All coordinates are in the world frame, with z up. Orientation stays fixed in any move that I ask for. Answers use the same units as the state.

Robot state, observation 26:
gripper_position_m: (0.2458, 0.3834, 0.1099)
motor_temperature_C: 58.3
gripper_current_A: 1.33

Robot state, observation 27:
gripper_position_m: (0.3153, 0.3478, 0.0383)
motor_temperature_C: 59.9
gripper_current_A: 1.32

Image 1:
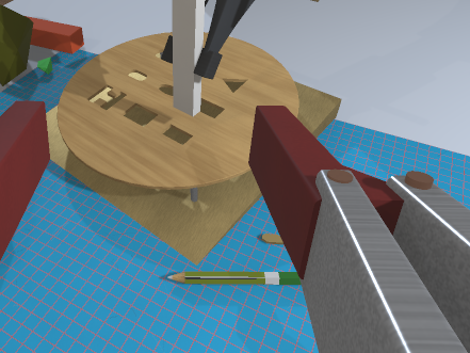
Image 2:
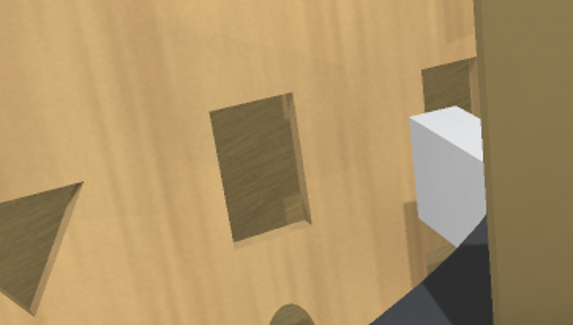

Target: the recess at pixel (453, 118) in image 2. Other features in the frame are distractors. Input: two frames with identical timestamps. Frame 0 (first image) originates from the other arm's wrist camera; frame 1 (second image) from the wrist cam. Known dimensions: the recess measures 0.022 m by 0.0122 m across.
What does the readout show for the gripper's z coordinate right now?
0.0383 m
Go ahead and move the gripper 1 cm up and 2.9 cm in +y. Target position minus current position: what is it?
(0.0000, 0.0290, 0.0100)
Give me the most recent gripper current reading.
1.32 A
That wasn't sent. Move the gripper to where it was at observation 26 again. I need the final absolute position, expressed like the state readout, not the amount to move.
(0.2458, 0.3834, 0.1099)
